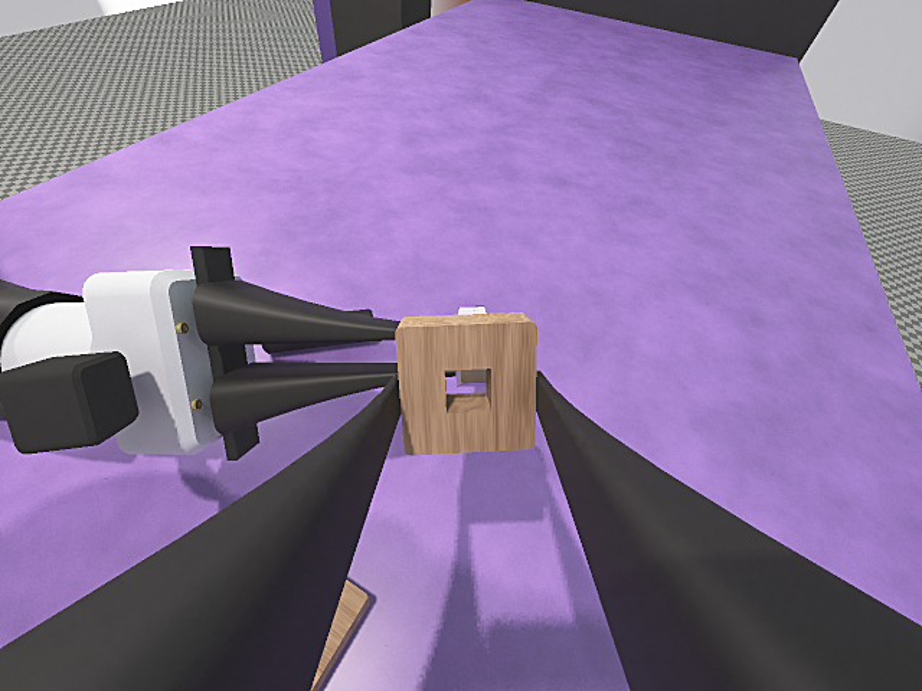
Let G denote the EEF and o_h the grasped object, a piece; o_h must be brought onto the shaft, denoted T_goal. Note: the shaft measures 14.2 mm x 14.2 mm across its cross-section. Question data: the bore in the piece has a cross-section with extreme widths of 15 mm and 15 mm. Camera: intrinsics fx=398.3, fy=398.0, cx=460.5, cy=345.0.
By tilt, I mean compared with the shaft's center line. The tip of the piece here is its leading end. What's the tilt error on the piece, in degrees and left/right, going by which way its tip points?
3.7° left
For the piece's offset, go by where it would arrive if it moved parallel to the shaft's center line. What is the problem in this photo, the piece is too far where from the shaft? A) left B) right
A
